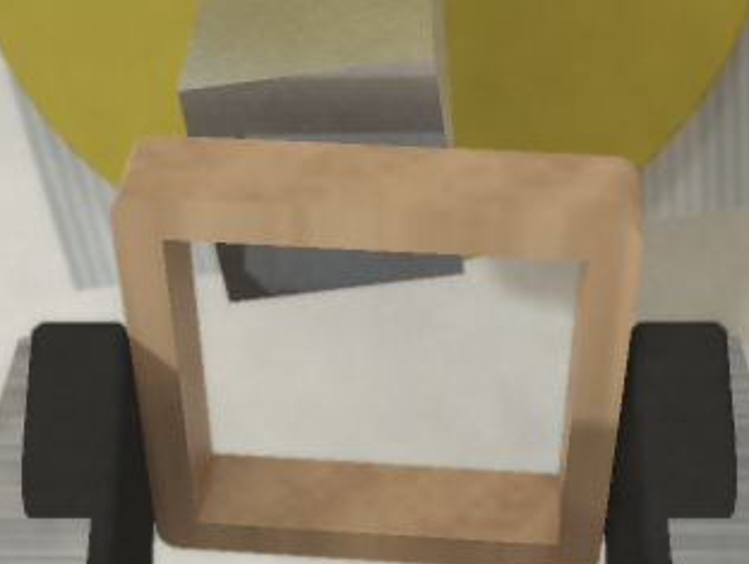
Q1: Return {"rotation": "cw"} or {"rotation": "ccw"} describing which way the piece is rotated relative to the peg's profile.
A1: {"rotation": "cw"}

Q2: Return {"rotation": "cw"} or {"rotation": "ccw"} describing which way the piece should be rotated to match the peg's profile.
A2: {"rotation": "ccw"}

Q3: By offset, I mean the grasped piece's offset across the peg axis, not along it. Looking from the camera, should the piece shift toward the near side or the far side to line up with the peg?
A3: Near side

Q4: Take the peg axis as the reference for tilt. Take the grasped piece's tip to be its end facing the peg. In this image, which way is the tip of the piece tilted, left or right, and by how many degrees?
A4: Right, 5 degrees

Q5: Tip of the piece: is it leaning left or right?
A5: Right.

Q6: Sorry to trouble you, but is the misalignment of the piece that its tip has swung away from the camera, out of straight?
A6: No

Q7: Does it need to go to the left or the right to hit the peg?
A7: left

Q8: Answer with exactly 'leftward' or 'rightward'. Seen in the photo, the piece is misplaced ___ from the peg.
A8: rightward
